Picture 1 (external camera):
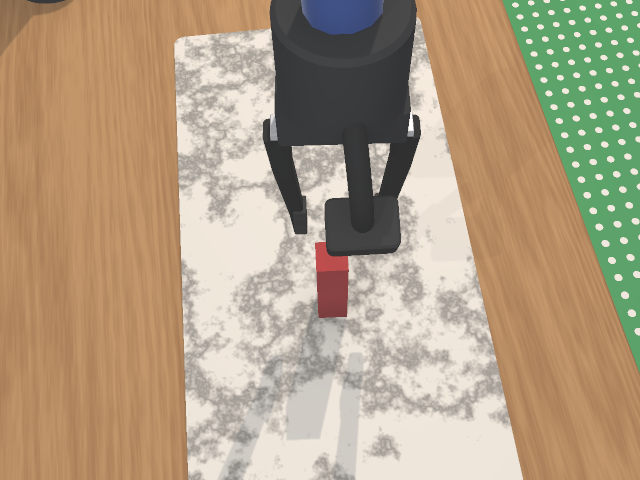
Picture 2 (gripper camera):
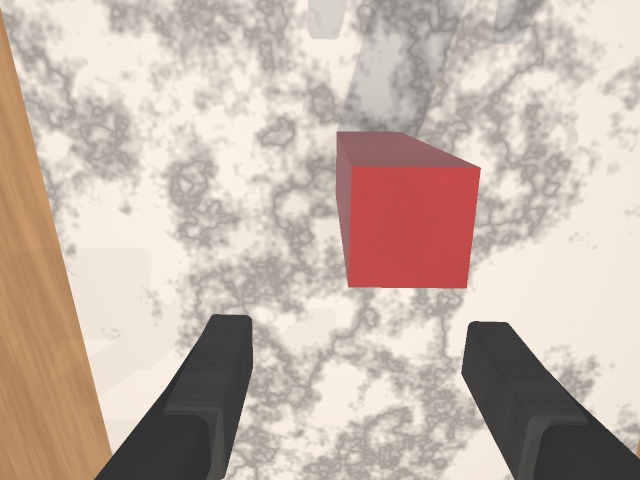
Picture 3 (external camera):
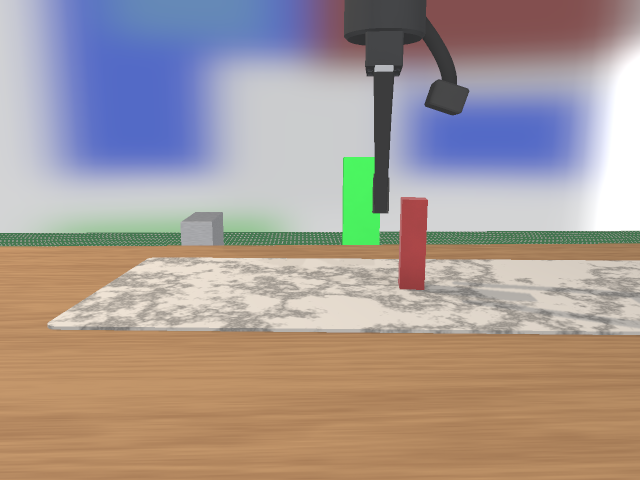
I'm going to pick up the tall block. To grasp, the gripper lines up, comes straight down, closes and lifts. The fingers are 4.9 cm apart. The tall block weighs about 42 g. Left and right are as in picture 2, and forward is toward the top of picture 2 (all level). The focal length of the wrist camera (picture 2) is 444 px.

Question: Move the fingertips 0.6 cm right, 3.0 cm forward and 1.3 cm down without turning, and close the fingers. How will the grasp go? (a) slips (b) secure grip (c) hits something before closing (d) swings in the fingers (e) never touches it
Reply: b
